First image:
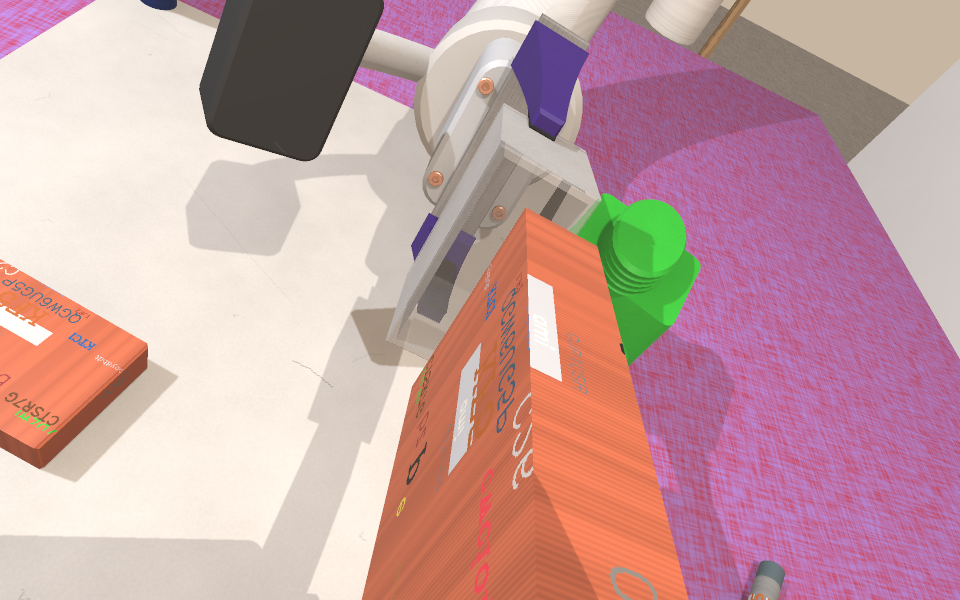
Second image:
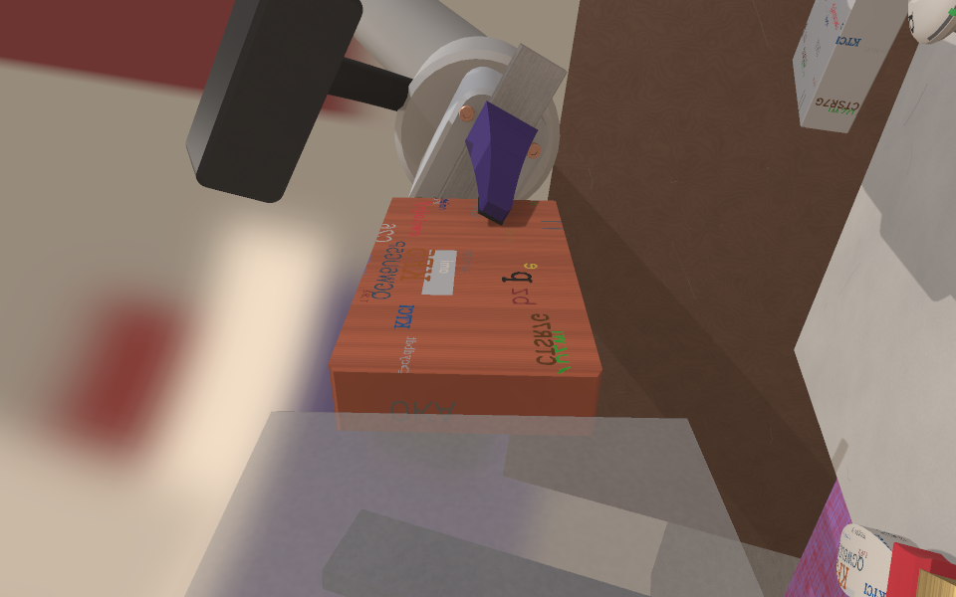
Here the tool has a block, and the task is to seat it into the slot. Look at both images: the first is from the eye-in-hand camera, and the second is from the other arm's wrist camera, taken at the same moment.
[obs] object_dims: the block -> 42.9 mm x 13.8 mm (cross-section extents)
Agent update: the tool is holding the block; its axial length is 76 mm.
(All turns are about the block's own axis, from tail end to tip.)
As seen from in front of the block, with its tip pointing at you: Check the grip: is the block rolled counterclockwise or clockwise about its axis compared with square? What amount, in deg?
Counterclockwise, 28°
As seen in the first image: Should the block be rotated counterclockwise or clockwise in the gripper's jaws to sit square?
Counterclockwise
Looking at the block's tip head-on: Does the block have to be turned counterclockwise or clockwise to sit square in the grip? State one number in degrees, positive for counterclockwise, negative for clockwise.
-28
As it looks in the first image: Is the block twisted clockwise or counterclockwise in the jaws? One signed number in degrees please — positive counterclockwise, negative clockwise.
-28
